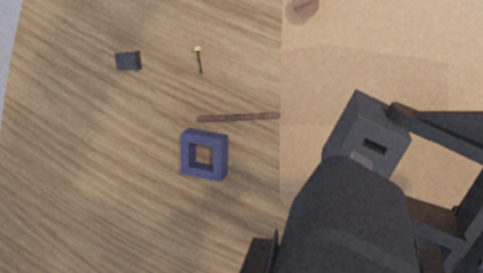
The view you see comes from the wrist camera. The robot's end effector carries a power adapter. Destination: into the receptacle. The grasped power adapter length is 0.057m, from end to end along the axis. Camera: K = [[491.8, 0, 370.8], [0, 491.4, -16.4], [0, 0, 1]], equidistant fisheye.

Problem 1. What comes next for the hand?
Swing the power adapter's rear end 2 deg right, pivoting on its tip. Roll it 5 deg counterclockwise, as seen from its rear end. Move the power adapter 0.5 cm right and 0.2 cm away from the camera. Then guide it straight in.
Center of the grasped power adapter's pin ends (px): (349, 173)
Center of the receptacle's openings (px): (364, 163)
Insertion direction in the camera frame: [-0.06, -0.07, 1.00]
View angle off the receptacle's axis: 25 deg
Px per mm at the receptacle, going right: 3.2
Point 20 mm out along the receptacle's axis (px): (368, 193)
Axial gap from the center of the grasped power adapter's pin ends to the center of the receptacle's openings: 1.0 cm
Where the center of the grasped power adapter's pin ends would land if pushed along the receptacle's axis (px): (349, 159)
